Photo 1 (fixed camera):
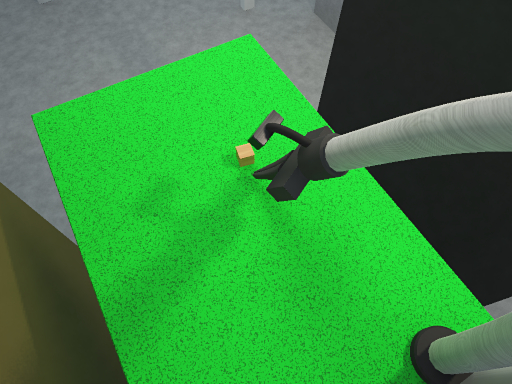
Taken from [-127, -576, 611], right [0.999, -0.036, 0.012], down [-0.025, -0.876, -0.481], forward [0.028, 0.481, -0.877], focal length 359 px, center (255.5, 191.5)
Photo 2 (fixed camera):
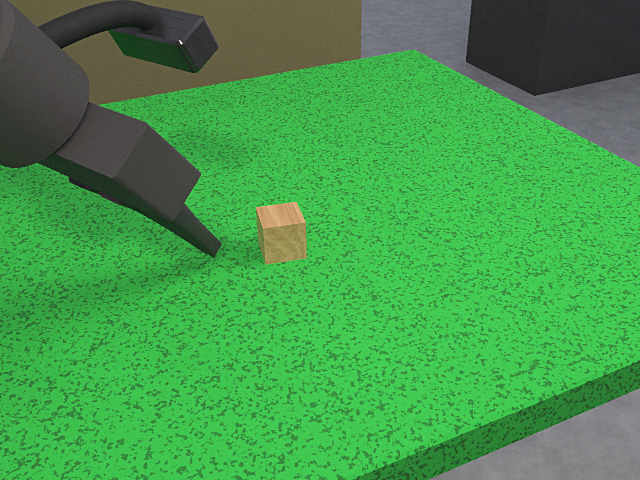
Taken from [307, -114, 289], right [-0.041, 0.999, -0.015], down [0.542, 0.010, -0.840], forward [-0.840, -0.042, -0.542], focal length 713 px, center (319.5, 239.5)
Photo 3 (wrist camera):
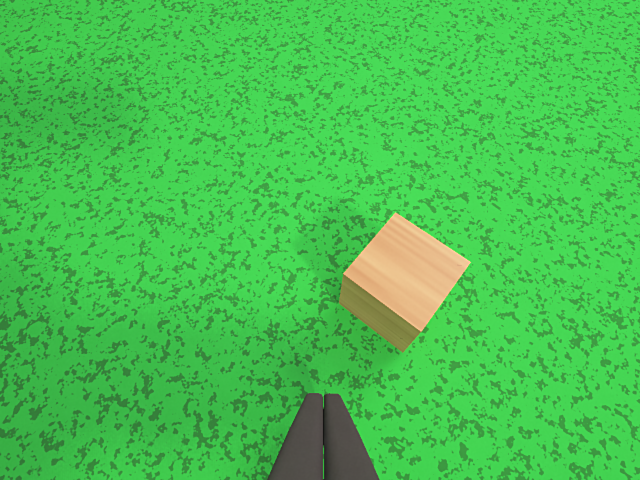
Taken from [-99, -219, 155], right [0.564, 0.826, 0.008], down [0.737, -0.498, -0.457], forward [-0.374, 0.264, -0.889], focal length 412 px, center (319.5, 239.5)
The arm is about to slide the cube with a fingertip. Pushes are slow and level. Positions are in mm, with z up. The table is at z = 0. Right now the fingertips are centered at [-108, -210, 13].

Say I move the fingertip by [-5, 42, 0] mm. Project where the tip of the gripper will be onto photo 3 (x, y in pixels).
[413, 321]

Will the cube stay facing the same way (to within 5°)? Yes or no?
No

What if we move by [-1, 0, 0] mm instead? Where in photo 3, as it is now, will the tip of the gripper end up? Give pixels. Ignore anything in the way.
[320, 404]

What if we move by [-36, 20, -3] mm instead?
[312, 289]
